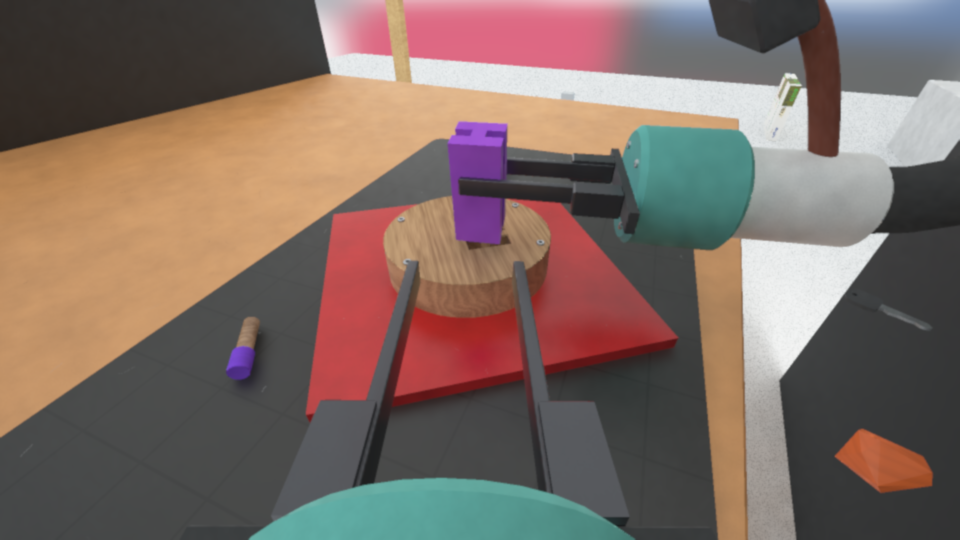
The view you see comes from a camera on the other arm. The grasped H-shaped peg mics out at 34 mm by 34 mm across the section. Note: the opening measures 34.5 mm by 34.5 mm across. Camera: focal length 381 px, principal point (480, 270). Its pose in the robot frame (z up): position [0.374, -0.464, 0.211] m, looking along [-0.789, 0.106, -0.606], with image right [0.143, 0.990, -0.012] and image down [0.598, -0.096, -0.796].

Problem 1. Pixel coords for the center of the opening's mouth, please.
(485, 234)
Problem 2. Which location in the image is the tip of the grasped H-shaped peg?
(481, 228)
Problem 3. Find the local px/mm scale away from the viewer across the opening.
0.6
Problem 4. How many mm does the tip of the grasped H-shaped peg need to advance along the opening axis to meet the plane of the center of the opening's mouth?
11 mm
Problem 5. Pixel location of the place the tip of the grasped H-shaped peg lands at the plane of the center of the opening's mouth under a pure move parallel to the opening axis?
(481, 240)
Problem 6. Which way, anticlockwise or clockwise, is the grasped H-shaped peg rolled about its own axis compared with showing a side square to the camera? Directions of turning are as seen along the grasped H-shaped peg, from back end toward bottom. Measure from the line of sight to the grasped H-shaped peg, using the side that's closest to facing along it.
Clockwise
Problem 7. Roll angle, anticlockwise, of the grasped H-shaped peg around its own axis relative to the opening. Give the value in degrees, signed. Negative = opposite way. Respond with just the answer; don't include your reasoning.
-23
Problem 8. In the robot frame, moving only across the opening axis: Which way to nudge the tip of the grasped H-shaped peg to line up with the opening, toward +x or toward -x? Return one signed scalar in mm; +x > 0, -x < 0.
-8
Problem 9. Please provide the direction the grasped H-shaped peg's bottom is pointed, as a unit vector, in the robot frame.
[-0.11, 0.03, -0.99]
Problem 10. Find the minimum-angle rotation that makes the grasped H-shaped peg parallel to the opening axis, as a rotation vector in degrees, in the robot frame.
[-2, -6, 0]
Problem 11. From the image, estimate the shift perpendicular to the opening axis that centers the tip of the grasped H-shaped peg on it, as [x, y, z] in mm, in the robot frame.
[-8.1, 4.8, 0.0]
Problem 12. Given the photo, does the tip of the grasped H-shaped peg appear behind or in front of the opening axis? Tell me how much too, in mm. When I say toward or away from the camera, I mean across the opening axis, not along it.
In front, 9 mm
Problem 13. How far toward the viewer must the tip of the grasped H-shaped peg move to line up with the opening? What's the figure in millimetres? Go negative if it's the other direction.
-9
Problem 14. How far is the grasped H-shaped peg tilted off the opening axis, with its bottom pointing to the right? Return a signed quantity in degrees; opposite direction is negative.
1
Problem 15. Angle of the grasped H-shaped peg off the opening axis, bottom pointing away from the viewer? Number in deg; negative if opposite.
7
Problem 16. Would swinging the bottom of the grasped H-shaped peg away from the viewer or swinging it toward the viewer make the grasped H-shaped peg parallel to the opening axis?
Toward
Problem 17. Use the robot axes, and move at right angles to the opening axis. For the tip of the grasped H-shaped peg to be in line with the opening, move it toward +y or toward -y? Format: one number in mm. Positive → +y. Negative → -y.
5
